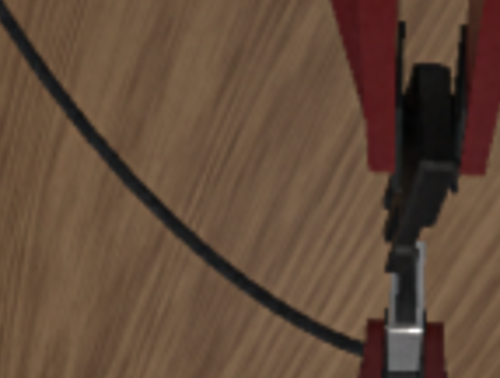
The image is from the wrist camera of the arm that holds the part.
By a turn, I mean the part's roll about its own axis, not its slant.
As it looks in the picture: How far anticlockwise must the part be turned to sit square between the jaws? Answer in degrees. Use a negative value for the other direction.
-4
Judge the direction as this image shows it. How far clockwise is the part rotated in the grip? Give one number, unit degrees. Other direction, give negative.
-4
